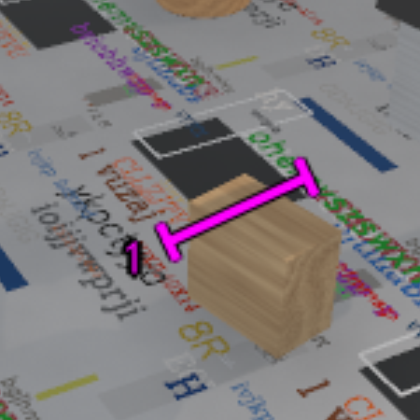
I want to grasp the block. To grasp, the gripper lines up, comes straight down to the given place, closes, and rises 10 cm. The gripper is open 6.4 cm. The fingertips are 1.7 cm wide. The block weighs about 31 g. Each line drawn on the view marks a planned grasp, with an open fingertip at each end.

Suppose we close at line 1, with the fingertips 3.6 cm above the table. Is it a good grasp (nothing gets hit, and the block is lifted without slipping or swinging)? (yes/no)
yes
